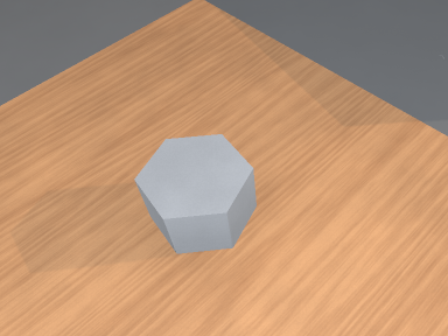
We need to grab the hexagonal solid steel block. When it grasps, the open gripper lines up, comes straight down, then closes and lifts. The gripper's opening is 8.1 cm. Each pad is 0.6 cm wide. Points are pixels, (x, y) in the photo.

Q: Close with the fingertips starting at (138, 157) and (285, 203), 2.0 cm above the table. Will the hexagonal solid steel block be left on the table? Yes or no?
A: No
